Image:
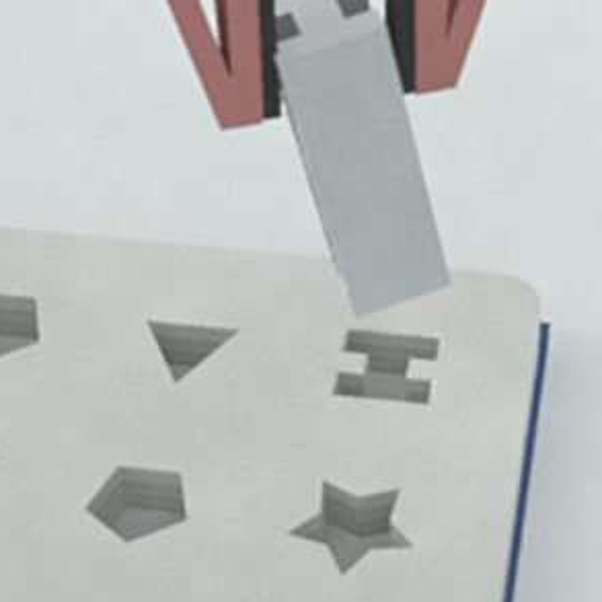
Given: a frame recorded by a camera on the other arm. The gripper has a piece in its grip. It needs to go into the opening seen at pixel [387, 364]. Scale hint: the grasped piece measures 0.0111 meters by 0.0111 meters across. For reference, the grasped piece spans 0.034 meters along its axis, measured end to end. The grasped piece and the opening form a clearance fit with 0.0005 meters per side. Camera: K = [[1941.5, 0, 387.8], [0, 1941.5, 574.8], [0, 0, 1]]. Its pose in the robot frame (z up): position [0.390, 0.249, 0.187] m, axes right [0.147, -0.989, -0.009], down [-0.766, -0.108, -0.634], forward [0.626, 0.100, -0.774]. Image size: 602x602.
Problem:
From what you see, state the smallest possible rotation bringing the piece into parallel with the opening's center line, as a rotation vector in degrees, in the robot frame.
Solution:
[12, 1, 0]
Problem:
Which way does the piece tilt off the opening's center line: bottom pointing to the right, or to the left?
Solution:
right
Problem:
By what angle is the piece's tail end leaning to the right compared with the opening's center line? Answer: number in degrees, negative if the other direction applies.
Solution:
-11.8
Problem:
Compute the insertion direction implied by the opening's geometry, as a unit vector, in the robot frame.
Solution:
[0.00, 0.00, -1.00]
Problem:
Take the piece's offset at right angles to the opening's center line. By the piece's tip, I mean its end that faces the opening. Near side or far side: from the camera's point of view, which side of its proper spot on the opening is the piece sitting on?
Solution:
Near side
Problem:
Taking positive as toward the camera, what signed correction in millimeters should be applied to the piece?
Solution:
-13.5 mm
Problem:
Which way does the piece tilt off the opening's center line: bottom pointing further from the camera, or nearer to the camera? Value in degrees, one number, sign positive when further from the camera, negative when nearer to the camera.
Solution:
-1.0
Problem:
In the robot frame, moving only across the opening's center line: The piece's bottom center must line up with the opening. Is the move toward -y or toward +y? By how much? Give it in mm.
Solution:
+y, 2.6 mm
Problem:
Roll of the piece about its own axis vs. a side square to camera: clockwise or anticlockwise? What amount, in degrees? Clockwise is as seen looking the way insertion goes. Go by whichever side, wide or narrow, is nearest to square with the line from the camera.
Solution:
anticlockwise, 5.4 deg
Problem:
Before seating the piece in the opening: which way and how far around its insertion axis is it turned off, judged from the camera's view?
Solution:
counterclockwise 24.3°
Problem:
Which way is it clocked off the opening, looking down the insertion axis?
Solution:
Counterclockwise
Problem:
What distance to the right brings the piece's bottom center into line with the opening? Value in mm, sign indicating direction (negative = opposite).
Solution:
-0.6
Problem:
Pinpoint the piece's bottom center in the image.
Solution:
(390, 271)
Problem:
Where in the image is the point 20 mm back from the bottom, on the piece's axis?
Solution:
(349, 127)
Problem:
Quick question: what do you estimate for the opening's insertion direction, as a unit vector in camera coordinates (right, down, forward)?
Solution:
[0.01, 0.63, 0.77]
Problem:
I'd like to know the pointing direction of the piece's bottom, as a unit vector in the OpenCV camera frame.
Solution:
[0.21, 0.63, 0.75]
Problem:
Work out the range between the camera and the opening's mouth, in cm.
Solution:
24.7 cm
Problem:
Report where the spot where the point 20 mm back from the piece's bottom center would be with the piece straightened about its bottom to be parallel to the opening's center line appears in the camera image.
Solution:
(389, 125)
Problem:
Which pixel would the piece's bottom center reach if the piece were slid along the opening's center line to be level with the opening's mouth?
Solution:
(392, 441)
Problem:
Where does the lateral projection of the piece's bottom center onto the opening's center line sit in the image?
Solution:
(384, 193)
